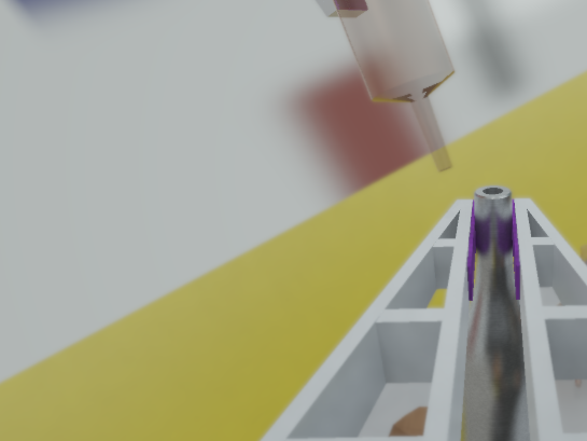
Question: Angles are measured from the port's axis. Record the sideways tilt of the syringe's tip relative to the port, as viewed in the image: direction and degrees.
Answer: Right, 18°
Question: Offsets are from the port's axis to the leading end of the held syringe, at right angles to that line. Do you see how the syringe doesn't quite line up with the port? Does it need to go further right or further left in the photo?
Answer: It needs to go further right.
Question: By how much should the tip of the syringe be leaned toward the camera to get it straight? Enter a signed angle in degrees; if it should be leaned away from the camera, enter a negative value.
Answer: -11°
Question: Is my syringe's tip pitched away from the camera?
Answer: No.
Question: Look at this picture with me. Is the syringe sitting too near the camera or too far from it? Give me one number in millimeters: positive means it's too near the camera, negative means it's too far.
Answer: +2 mm
